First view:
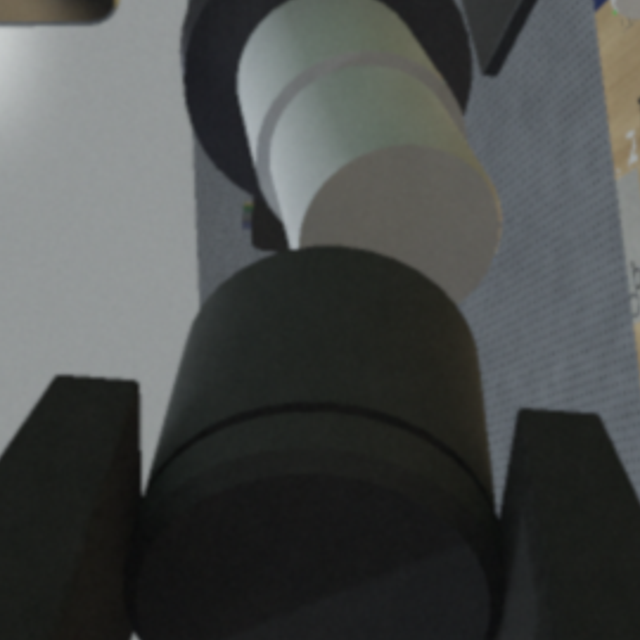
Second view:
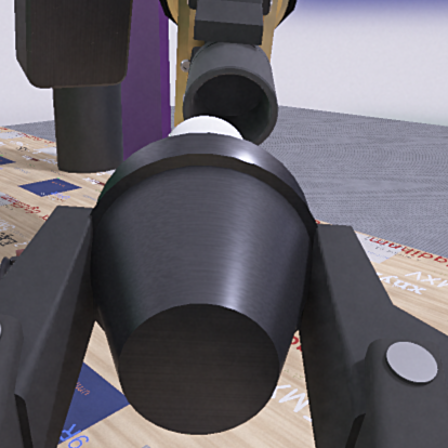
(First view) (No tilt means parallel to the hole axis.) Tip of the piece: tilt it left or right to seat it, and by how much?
Left by 11°

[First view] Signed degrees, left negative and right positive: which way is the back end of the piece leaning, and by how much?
-11°

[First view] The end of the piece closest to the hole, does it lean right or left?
It leans right.

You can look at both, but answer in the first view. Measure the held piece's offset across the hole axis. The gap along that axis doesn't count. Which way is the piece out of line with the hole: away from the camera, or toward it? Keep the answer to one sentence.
It is out of line toward the camera.

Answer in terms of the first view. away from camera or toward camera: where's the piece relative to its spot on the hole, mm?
toward camera, 5.0 mm

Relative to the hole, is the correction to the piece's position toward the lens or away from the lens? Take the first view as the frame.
Away from the lens

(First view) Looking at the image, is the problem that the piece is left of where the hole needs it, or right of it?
It's right of it.
